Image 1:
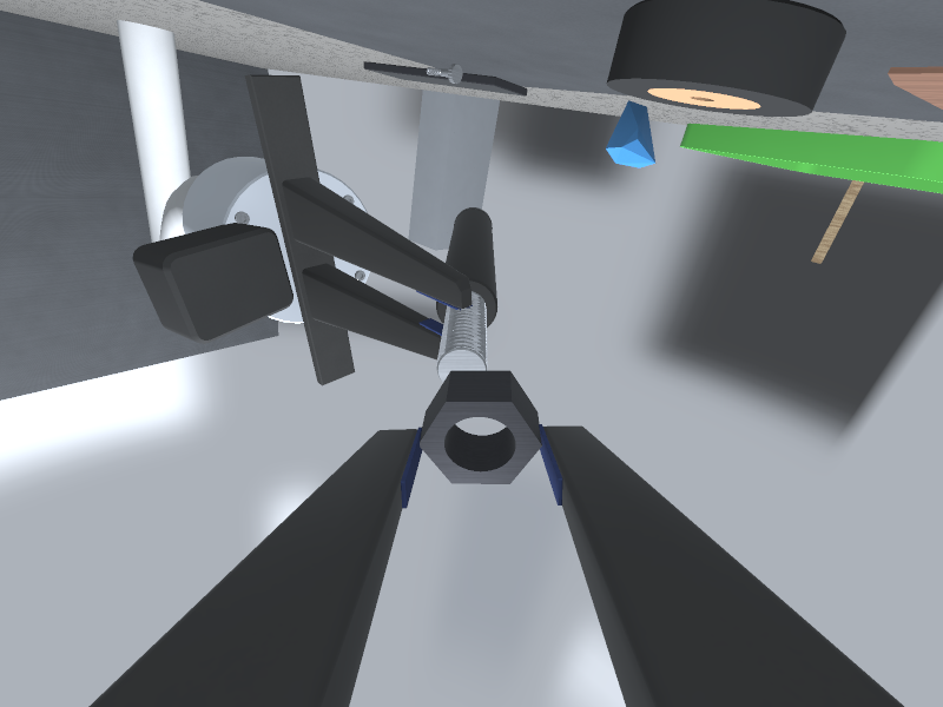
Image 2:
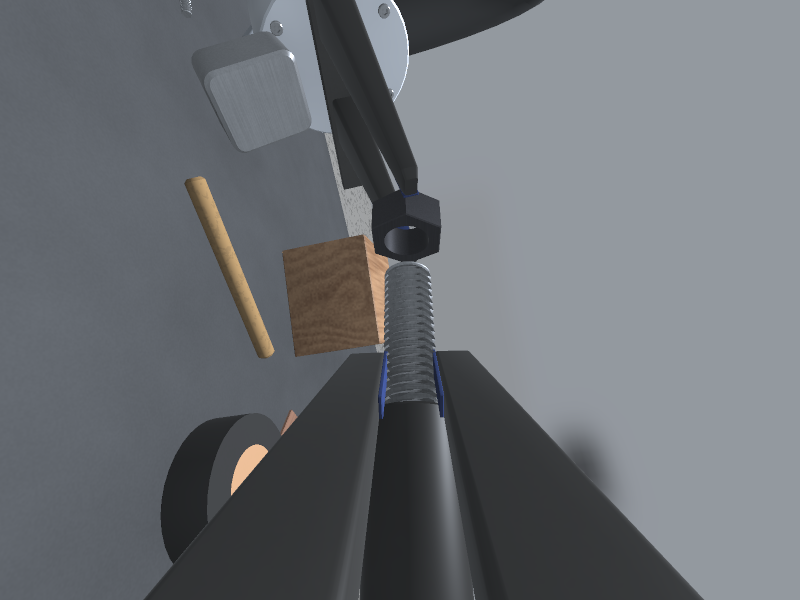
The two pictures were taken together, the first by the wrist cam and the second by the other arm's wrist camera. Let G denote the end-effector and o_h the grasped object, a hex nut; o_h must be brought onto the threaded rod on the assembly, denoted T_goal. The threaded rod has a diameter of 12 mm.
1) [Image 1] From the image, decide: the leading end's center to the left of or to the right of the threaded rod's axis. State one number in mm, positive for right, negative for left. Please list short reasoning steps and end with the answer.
Leading end at [481, 410], threaded rod at [461, 370]
Gap along the axis ≈ 15.1 mm
Pushed straight on, it lands at [481, 370]
Its miss has a component of 19.6 px right
Scale that way ≈ 4.38 px/mm
Offset = 19.6 / 4.38 = 4.5 mm
Answer: 4.5
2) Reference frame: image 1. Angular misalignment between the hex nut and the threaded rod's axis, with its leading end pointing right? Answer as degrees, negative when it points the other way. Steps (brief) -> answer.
Leading end at [481, 410]
10 mm back along its center line: [479, 444]
If it were straight, that would be at [481, 444]
The difference has a component of 1.3 px left
At about 5.58 px/mm, that's 1.3 / 5.58 = 0.2 mm
Its rear end leans asin(0.2 / 10) = 1° that way, so its leading end points right
Answer: 1
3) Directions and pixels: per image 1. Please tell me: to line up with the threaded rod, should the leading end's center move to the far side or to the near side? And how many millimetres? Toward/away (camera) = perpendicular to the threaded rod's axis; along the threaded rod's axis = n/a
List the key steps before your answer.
Image 1: leading end at [481, 410], threaded rod at [461, 370]
Image 2: leading end at [406, 241], threaded rod at [407, 274]
Let g be the gap along the axis, d the offset away from image 1's camera, and s the offset to the right in image 1
s ≈ 4.5 mm
In image 1 it looks 7.6 mm out along the axis: 0.53 g + 0.85 d - 0.04 s = 7.6
In image 2 it looks 9.5 mm out along the axis: 0.81 g + 0.04 d - 0.59 s = 9.5
Solving: g = 15.0 mm, d = -0.2 mm
Answer: Far side, 0.2 mm
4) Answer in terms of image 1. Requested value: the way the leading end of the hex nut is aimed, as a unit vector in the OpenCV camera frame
[0.04, -0.50, 0.86]
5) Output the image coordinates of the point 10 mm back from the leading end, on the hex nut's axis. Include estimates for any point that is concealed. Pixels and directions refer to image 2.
[406, 215]
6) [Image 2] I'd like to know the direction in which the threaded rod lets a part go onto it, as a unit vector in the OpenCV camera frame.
[0.02, 0.84, -0.54]
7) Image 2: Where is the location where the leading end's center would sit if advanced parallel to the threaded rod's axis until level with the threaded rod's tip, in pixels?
[407, 284]
